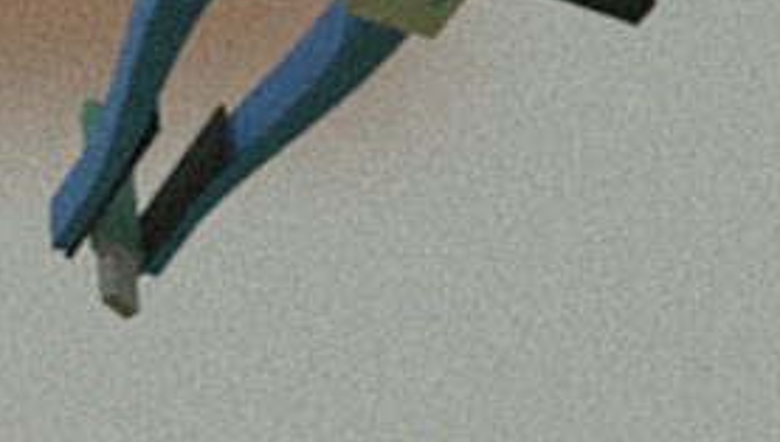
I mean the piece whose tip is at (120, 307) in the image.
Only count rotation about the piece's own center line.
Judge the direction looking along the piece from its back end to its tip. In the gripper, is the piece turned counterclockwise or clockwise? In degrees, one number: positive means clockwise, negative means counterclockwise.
-25

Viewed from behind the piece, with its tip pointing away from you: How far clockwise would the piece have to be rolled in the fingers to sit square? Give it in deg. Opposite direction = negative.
+25

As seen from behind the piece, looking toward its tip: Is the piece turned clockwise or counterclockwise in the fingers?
Counterclockwise

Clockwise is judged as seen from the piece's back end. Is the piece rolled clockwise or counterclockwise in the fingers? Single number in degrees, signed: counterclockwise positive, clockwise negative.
+25
